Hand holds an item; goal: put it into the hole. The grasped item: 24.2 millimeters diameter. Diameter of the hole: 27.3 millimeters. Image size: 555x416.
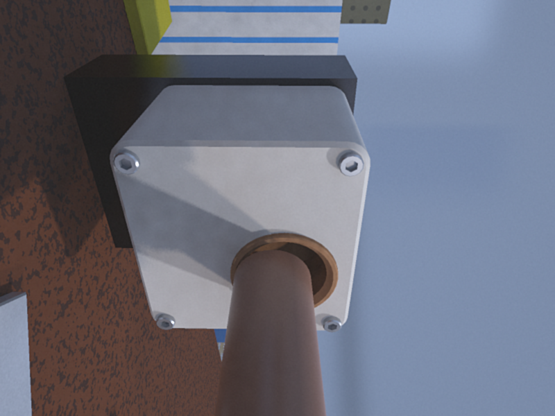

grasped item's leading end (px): x=272, y=280
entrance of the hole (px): x=284, y=279
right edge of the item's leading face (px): x=310, y=281
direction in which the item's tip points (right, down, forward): [0.00, -0.50, 0.86]
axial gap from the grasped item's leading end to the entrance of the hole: 1.0 mm
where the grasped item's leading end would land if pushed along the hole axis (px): x=272, y=278
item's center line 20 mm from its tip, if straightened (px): x=270, y=333
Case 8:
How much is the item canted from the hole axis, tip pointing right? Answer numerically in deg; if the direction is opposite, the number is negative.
-1
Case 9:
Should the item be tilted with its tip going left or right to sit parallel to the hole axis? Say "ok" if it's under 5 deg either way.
ok
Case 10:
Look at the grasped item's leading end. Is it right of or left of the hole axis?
left
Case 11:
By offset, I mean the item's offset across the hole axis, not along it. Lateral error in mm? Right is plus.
-3.6 mm
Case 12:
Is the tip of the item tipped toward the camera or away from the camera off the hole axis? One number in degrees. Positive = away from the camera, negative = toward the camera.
+4
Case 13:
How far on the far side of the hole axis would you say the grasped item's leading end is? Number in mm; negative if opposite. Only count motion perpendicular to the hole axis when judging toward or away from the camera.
-0.1
